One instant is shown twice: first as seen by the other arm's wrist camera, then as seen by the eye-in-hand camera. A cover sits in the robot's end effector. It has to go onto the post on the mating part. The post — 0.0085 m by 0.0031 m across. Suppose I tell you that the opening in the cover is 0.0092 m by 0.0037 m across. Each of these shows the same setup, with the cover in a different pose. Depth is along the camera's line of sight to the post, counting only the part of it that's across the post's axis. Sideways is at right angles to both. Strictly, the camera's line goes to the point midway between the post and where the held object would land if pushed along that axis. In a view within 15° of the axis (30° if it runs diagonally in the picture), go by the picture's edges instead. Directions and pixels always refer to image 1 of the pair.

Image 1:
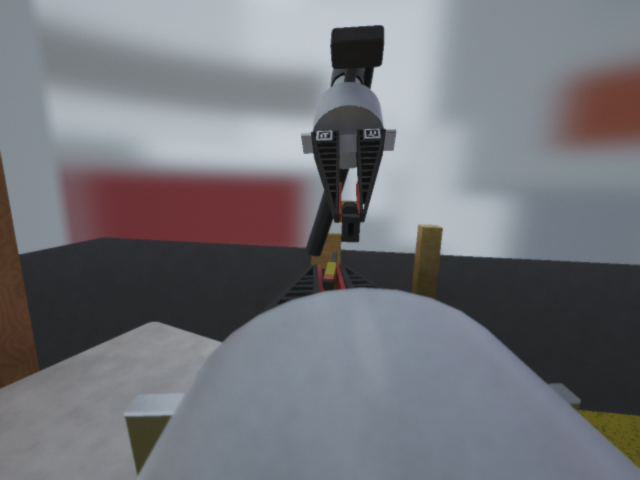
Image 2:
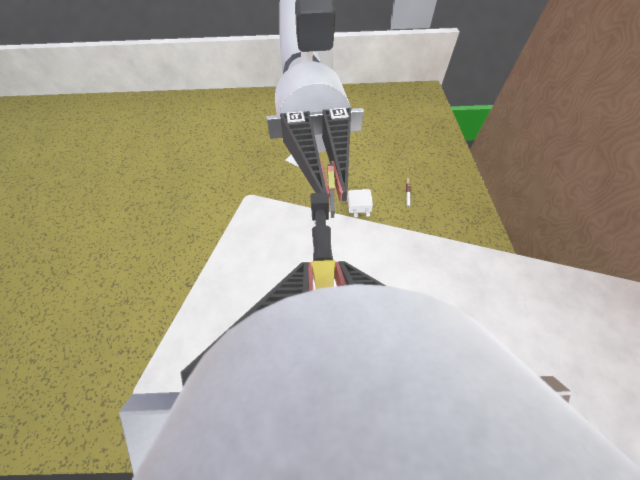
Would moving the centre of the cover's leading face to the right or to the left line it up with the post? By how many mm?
left, 8.2 mm
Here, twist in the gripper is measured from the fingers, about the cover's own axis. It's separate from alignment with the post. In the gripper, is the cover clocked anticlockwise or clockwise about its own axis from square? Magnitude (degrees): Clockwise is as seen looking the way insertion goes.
anticlockwise, 3°
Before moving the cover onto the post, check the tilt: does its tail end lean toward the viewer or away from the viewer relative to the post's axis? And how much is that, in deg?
toward, 1°
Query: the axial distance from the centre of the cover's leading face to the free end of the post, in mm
3.1 mm

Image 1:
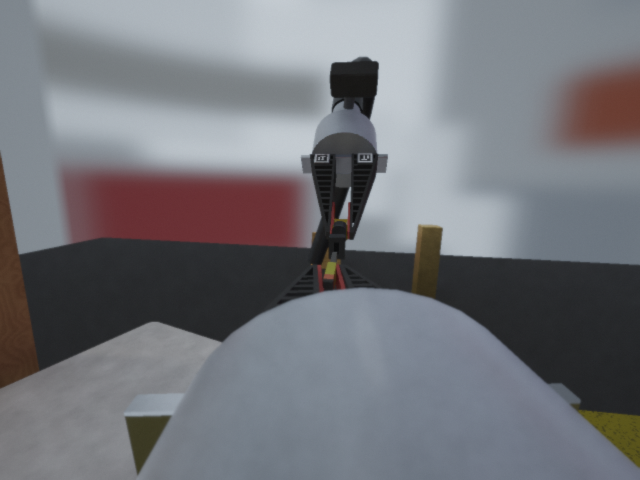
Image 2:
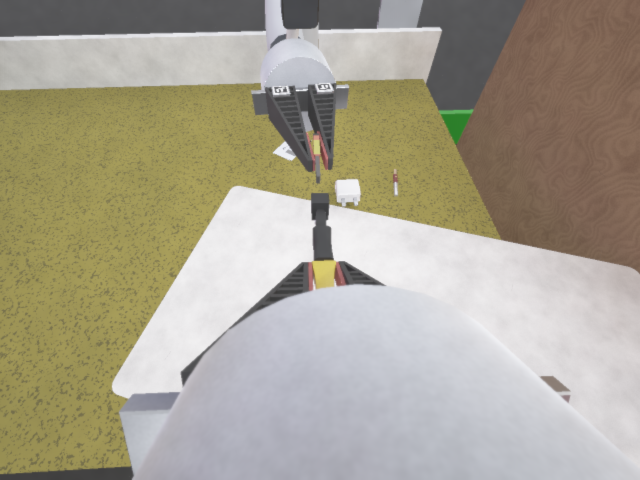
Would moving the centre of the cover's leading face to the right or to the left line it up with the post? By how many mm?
0.0 mm
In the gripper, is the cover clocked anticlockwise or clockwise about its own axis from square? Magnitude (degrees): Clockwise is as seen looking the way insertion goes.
0°
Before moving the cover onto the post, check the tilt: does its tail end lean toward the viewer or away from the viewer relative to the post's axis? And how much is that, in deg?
0°
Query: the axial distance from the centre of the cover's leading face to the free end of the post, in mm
23.5 mm

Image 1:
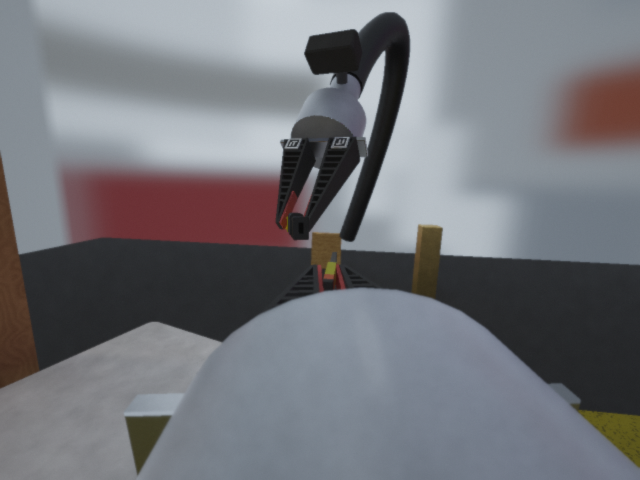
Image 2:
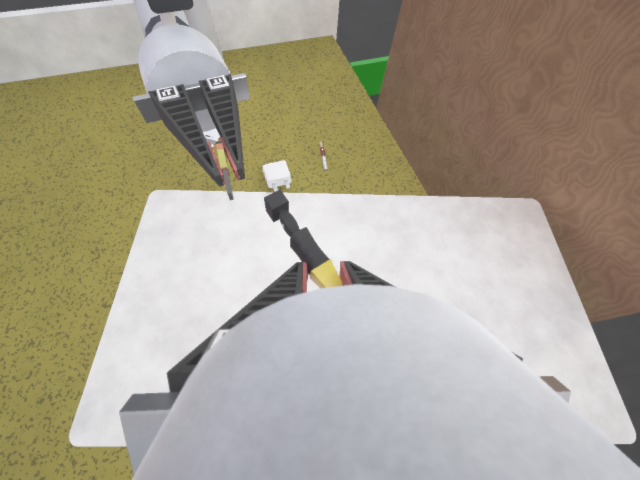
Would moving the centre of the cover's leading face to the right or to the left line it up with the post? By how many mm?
right, 31.1 mm
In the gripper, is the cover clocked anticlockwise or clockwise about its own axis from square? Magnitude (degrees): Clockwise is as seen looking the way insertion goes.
clockwise, 5°
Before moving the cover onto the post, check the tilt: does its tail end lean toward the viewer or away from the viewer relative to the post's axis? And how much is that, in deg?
away, 14°
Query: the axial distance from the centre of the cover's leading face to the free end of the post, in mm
23.5 mm

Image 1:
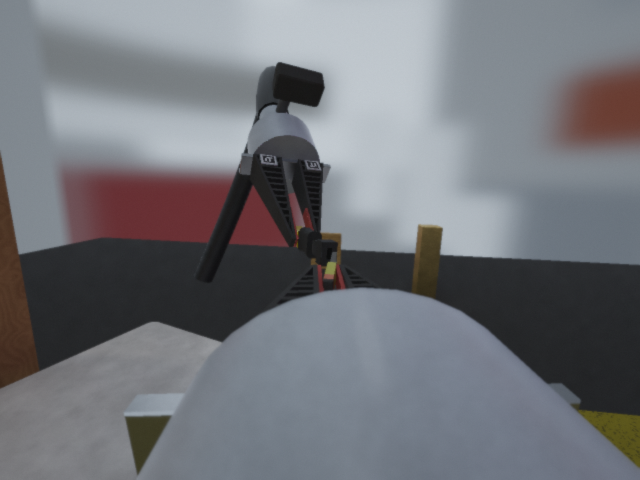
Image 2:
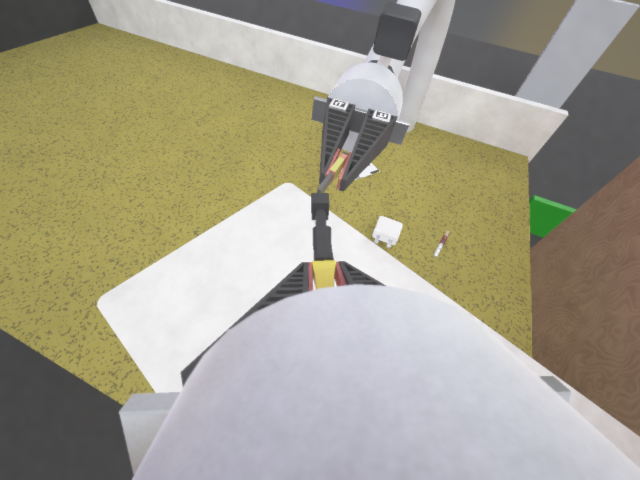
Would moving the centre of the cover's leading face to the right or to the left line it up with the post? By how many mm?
right, 4.3 mm
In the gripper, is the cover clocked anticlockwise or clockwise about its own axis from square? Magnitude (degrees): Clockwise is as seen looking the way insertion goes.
0°
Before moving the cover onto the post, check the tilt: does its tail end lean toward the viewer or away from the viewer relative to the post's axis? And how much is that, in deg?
away, 9°
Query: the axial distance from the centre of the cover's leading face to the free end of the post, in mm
7.3 mm

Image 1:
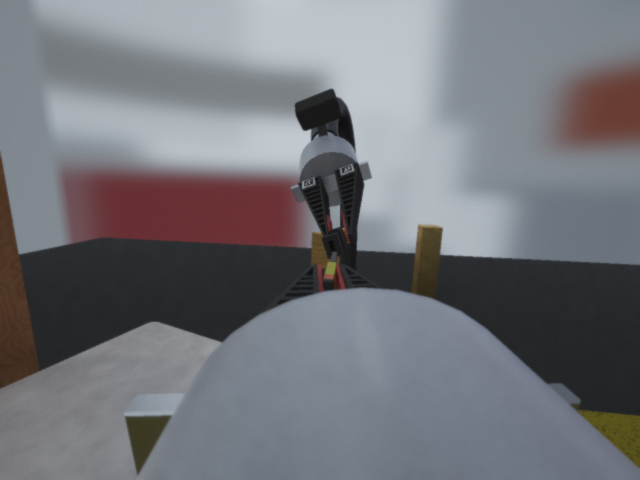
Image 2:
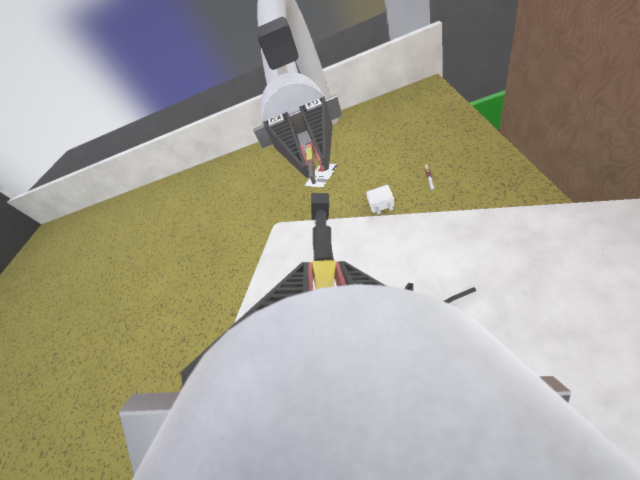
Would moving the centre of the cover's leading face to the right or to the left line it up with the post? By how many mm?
right, 3.9 mm
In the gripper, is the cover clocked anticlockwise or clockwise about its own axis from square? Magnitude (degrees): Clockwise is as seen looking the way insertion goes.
0°
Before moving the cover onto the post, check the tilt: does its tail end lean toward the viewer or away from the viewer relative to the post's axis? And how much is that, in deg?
away, 6°
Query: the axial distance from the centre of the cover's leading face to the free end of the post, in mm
29.6 mm
